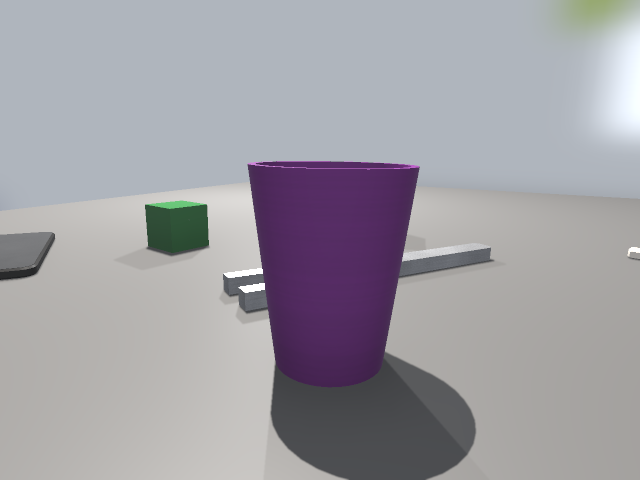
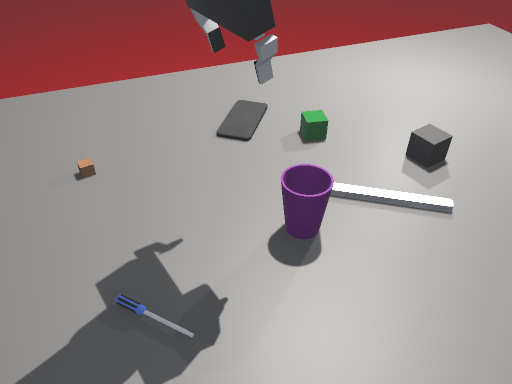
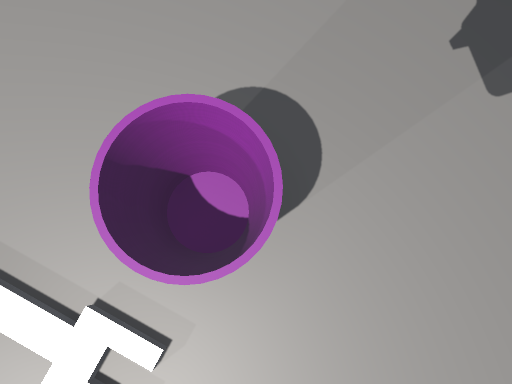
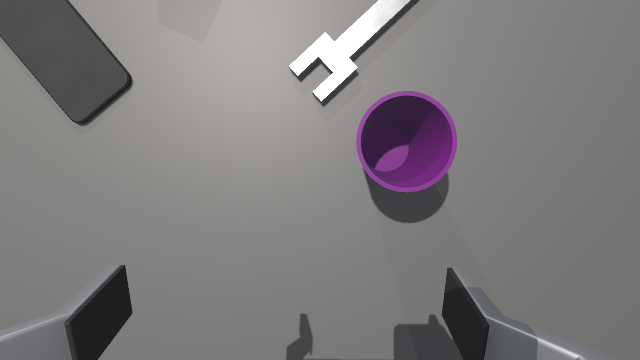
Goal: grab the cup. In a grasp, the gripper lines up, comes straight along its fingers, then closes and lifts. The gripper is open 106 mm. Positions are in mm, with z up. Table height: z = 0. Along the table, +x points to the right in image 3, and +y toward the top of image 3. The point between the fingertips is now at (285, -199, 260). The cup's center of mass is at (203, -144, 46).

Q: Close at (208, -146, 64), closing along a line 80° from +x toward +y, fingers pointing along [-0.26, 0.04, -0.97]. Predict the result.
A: It's held firmly, and lifts cleanly.
